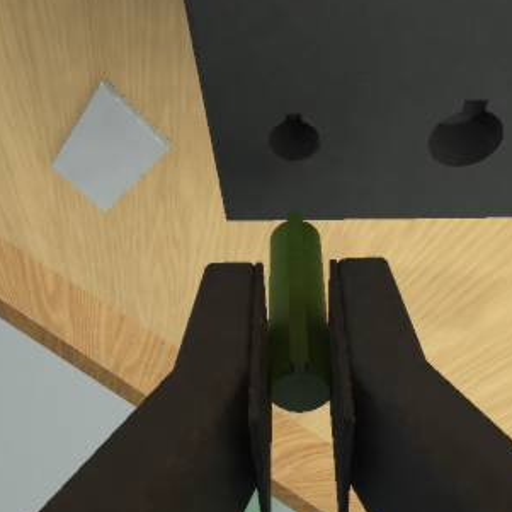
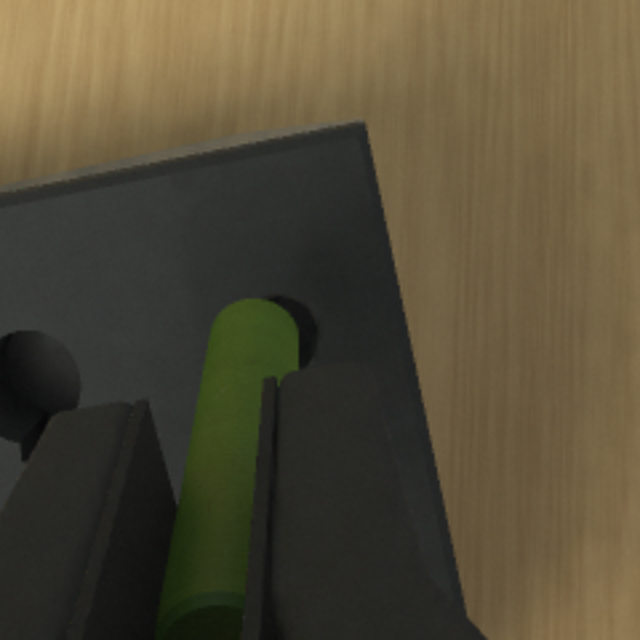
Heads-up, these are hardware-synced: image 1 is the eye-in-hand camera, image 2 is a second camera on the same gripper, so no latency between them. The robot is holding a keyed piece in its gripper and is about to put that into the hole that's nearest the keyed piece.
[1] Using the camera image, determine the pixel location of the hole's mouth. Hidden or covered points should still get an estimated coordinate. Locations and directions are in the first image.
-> [293, 142]
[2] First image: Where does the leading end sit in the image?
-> [295, 240]
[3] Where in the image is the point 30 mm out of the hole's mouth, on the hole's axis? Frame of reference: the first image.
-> [291, 282]
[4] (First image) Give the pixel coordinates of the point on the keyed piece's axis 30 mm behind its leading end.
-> [299, 365]
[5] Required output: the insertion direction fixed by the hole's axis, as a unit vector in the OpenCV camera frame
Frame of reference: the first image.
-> [0.01, -0.88, 0.48]
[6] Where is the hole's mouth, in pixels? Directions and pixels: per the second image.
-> [278, 337]
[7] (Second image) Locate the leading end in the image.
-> [254, 335]
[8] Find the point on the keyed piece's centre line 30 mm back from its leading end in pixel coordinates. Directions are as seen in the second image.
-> [228, 587]
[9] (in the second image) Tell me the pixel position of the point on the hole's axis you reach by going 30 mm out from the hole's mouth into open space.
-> [257, 432]
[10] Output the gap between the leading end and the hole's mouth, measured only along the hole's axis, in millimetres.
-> 17.9 mm
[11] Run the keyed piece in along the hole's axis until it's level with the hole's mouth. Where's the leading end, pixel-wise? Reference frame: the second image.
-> [267, 295]
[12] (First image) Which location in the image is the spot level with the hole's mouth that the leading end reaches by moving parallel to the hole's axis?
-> [296, 163]
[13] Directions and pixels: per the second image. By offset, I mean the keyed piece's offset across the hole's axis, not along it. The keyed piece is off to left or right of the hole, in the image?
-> Left
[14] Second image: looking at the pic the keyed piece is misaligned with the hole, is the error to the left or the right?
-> to the left
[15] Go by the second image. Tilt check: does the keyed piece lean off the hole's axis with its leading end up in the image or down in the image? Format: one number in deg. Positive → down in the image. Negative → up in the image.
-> -18
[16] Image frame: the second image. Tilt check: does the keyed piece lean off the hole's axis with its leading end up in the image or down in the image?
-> Up
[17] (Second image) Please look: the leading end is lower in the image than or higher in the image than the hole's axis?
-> Higher
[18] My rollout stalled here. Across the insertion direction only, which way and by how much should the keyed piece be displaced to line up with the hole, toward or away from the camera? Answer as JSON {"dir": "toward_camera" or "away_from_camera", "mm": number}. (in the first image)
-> {"dir": "toward_camera", "mm": 5.0}
